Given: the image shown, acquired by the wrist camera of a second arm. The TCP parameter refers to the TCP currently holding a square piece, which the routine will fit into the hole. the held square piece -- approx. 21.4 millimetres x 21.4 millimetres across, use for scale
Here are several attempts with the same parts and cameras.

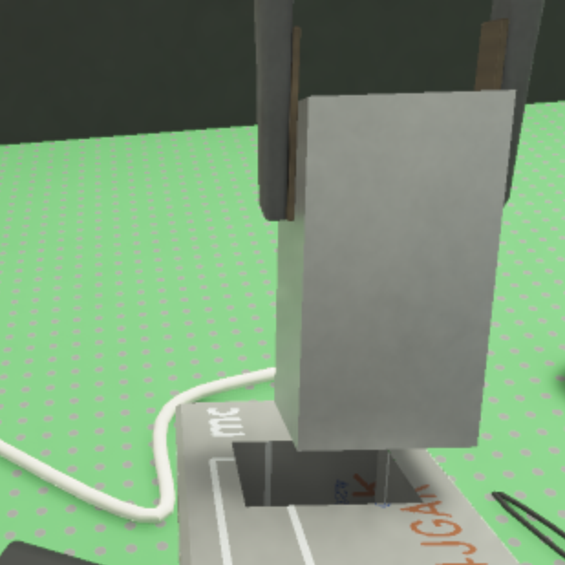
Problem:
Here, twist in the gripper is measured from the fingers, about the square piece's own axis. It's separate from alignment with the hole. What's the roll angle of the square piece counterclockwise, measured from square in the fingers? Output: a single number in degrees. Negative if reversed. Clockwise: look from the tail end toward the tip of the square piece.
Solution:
0
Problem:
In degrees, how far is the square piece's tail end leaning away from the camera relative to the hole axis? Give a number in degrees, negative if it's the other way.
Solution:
2
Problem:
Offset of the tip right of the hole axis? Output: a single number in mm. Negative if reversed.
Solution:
5.8
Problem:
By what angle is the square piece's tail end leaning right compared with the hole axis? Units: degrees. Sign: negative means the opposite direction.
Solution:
0
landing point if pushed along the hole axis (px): (362, 471)
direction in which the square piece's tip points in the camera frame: [0.03, 0.95, 0.32]

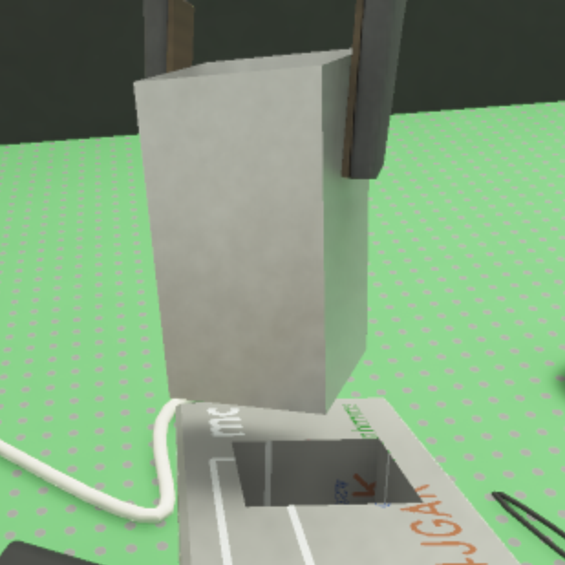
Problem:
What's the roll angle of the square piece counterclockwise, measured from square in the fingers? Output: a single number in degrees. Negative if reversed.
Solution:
0
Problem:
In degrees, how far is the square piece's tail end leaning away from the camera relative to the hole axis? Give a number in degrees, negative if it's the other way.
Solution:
-7
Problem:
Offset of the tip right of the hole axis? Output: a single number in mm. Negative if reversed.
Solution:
-6.8
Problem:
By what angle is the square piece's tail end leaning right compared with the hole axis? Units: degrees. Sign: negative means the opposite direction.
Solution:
-3
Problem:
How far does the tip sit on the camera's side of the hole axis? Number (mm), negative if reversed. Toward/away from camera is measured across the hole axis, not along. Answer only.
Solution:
-5.2
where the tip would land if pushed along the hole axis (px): (269, 453)
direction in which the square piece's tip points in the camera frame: [0.11, 0.88, 0.46]

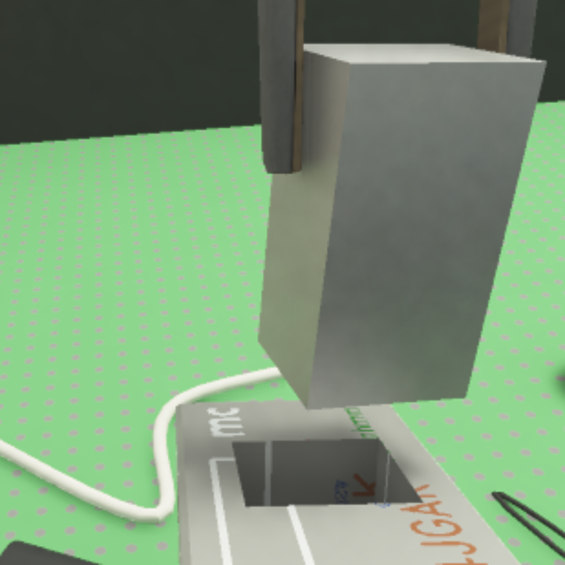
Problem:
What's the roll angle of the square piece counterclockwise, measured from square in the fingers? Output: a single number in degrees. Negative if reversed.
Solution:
7
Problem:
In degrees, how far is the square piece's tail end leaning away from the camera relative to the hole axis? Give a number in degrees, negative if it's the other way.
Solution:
-9
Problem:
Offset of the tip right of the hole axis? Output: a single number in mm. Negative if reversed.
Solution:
4.1
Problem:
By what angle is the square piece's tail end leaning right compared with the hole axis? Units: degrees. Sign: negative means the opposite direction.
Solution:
5
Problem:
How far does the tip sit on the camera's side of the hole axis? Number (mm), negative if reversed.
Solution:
-6.6
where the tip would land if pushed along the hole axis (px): (349, 453)
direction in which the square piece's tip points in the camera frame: [-0.01, 0.86, 0.51]

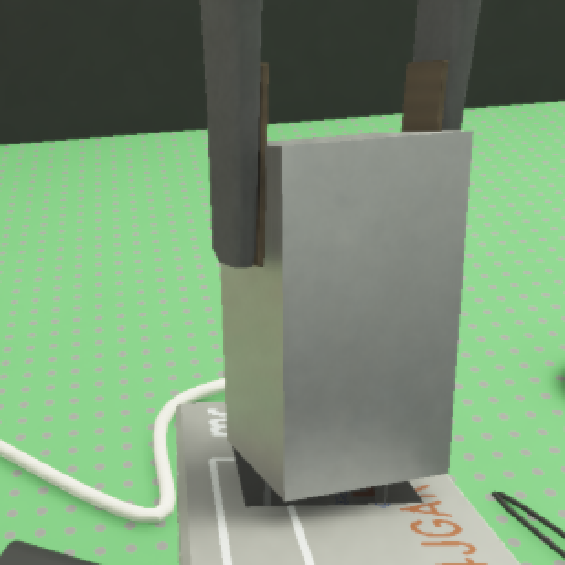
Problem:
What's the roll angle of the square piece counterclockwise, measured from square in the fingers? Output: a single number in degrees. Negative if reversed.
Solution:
-12
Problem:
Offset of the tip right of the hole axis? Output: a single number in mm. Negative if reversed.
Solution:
1.4
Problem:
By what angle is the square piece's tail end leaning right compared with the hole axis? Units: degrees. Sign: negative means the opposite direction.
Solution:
-2
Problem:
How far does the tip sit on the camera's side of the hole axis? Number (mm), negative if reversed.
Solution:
2.8
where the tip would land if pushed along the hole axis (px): (328, 478)
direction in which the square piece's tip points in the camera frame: [0.07, 0.93, 0.36]
